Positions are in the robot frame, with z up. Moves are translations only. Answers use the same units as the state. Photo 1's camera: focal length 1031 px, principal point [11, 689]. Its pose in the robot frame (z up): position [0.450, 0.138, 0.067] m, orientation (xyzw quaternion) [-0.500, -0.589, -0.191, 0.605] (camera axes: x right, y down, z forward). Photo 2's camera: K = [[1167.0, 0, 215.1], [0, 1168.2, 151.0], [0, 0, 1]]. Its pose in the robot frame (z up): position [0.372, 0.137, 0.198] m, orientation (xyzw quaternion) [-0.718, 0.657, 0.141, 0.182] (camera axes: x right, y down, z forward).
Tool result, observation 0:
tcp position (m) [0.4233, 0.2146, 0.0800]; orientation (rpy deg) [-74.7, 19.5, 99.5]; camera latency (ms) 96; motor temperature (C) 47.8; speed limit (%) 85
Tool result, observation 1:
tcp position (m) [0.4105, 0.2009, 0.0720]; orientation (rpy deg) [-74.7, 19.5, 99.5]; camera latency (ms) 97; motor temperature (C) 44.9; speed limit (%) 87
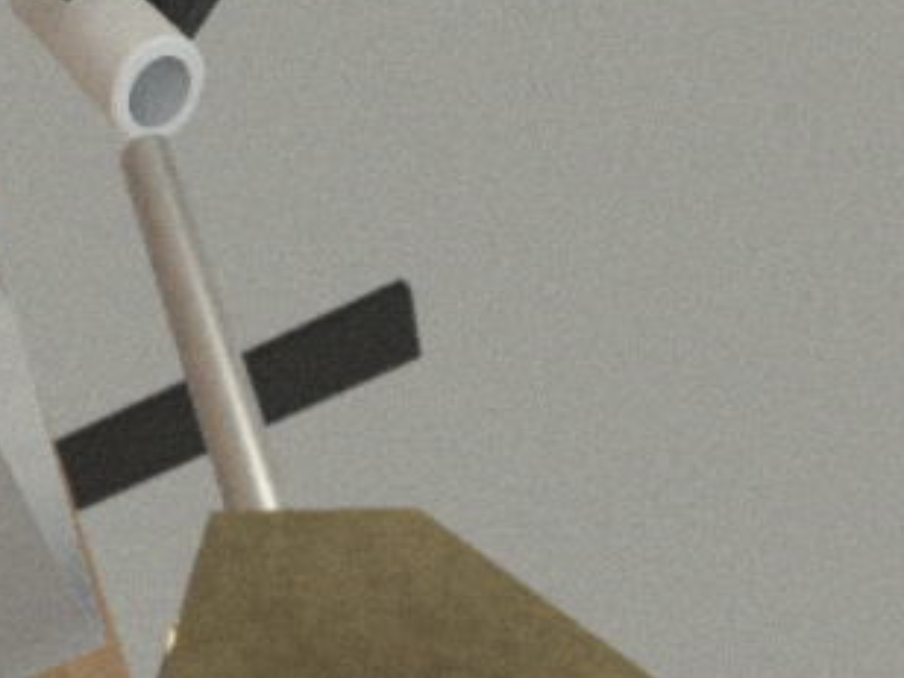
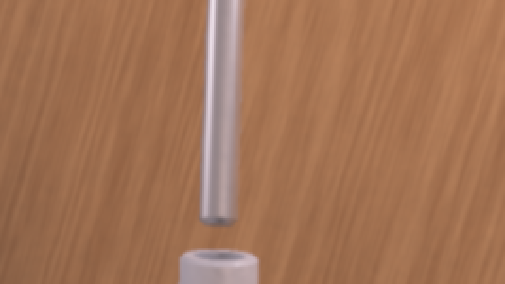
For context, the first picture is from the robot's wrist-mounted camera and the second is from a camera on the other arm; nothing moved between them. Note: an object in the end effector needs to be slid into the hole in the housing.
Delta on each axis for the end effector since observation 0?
[-0.0128, -0.0137, -0.0080]
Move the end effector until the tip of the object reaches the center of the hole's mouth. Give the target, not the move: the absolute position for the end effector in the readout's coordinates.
[0.4072, 0.1989, 0.0750]
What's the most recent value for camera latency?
97 ms
